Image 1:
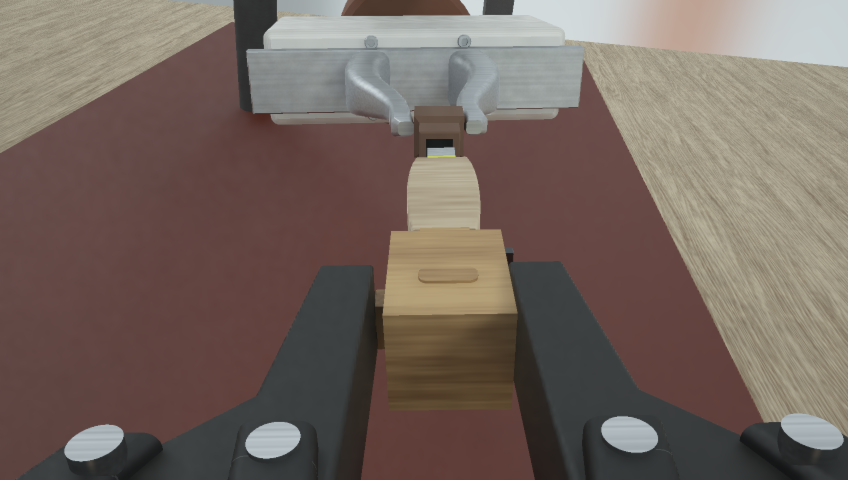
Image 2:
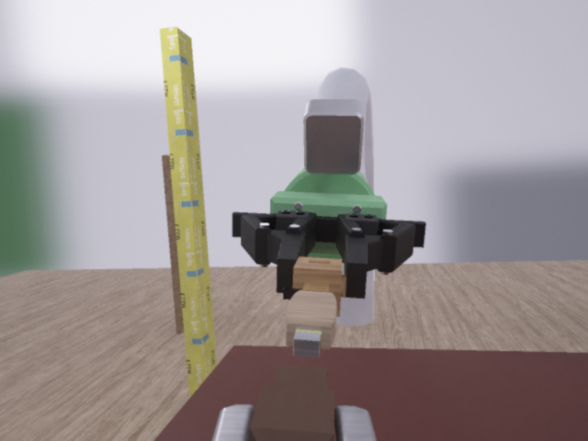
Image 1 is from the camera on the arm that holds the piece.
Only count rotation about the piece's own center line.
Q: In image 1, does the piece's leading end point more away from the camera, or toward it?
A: away
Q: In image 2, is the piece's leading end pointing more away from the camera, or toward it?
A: toward
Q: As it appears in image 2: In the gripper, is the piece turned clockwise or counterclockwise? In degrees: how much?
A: 0°
